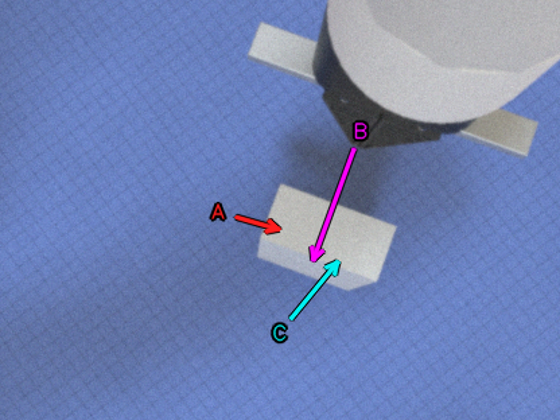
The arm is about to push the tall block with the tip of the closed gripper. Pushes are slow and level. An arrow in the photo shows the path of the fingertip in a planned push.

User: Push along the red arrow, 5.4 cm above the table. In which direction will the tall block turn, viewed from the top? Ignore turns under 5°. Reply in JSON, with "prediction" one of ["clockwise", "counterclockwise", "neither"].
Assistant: {"prediction": "neither"}
